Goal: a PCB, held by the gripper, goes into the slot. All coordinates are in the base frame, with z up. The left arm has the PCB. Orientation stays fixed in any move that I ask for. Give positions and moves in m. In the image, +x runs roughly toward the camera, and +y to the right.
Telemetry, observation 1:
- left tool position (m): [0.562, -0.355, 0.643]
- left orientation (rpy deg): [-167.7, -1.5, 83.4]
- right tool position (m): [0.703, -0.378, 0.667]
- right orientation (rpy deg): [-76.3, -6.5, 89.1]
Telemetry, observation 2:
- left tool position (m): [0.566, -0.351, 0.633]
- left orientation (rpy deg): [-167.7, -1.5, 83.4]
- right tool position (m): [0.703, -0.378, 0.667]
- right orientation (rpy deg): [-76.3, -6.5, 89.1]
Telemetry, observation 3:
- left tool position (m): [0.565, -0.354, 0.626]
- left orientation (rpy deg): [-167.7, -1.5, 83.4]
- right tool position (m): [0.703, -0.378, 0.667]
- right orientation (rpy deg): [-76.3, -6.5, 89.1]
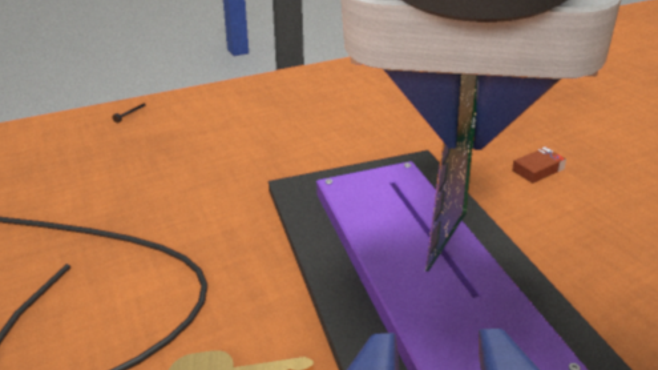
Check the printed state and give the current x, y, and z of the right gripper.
[0.703, -0.378, 0.667]
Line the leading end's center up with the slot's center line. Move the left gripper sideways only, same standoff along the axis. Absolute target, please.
[0.560, -0.357, 0.626]
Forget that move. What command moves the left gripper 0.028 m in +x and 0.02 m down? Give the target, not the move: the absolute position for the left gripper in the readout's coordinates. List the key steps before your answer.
Now at [0.565, -0.354, 0.626]
Move by [0.028, 0.000, -0.020]
x: 0.565 + 0.028 = 0.593
y: -0.354 + 0.000 = -0.354
z: 0.626 - 0.020 = 0.606
Answer: [0.593, -0.354, 0.606]
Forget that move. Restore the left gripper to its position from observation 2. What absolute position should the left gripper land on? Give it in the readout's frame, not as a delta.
[0.566, -0.351, 0.633]
